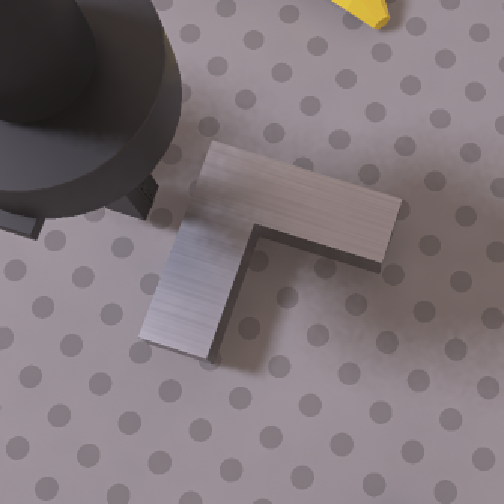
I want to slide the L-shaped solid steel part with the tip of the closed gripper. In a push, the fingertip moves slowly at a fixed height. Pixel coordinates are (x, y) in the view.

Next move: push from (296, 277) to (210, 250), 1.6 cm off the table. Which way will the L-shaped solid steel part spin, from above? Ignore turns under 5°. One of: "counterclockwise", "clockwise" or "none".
clockwise
